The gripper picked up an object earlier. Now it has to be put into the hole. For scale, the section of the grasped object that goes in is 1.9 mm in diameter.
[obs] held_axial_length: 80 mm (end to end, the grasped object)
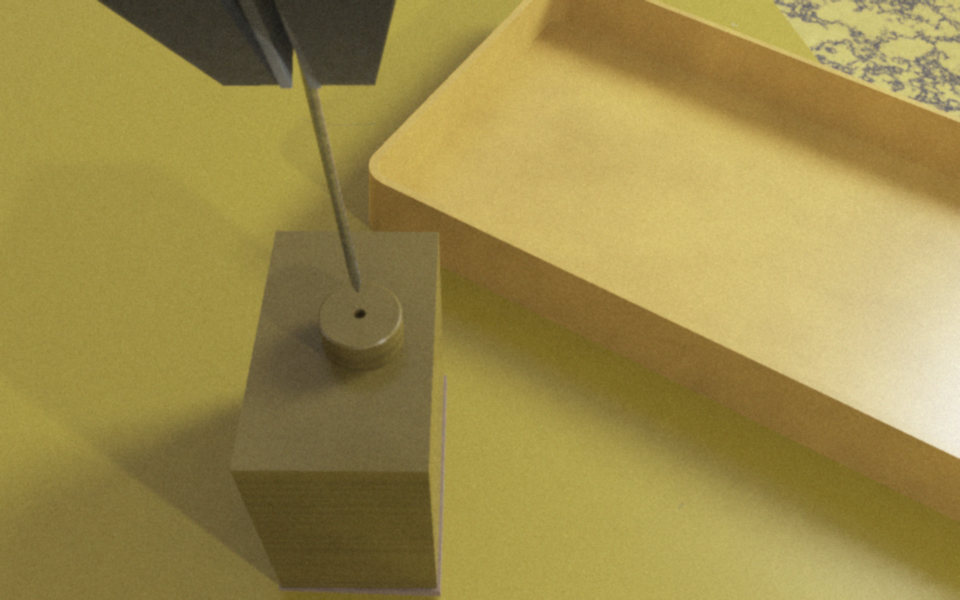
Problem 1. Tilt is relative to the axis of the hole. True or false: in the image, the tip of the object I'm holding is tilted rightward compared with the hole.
True

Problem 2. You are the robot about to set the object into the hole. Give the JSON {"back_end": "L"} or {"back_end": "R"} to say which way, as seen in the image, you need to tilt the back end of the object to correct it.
{"back_end": "R"}

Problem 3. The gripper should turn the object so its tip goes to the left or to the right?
So the tip goes to the left.

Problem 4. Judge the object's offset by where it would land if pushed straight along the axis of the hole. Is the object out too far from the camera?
Yes

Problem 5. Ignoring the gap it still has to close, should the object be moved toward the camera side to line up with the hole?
Yes

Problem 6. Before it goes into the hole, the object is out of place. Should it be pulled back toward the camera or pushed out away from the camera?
Pulled back
